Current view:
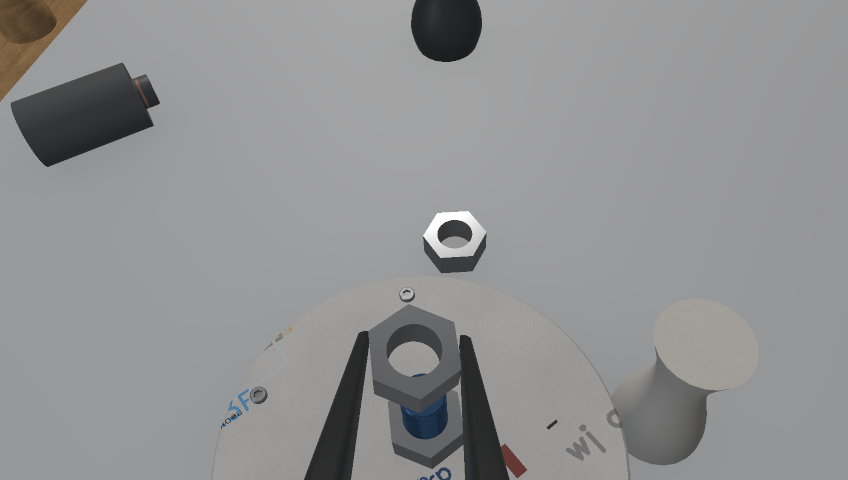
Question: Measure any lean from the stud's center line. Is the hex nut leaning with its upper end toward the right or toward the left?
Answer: Its upper end is leaning toward the right.
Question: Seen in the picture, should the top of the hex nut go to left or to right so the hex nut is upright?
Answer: left
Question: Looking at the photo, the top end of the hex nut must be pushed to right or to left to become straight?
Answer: left
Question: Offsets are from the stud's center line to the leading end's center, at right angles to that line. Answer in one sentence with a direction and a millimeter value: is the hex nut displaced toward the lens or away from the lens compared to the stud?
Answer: It is displaced 1.2 mm away from the lens.
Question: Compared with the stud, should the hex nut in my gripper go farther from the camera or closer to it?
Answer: It should go closer to the camera.
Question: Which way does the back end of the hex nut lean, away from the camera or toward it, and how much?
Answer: Toward the camera, 4 degrees.
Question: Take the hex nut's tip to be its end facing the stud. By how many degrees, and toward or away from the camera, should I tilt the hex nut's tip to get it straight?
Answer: 4 degrees, toward the camera.
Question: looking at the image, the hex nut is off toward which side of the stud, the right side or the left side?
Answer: the left side
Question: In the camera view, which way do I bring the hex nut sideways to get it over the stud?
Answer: To the right
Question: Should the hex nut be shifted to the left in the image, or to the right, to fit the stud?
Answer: It should be shifted to the right.
